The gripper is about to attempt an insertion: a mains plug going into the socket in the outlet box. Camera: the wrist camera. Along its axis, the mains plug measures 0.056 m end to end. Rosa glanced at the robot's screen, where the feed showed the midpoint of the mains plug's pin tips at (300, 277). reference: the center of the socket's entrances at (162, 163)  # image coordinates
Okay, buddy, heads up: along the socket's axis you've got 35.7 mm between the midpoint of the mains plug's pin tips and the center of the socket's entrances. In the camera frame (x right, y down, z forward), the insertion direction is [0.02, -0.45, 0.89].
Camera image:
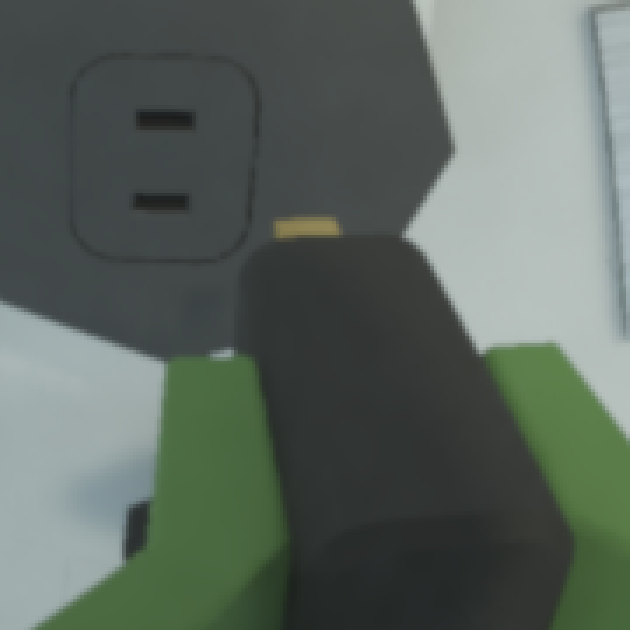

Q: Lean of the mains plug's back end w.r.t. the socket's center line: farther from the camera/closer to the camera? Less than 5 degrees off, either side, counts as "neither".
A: neither
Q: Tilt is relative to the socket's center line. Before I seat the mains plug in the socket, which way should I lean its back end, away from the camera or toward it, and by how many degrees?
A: Away from the camera, by 3 degrees.
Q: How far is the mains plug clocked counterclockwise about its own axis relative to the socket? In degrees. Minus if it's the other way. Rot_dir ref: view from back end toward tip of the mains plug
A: 2
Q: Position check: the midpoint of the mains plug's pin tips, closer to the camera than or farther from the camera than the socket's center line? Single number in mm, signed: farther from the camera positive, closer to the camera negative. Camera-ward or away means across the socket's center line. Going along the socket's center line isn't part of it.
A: -2.0
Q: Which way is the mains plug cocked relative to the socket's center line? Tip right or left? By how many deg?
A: 2 degrees left
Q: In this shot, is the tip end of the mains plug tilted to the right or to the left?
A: It's tilted to the left.
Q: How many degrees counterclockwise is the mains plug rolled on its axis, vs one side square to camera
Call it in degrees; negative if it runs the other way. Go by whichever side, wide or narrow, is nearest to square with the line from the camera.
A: -19
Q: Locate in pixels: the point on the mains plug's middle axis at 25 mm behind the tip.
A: (343, 414)
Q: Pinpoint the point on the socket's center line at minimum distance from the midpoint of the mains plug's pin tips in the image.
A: (166, 309)
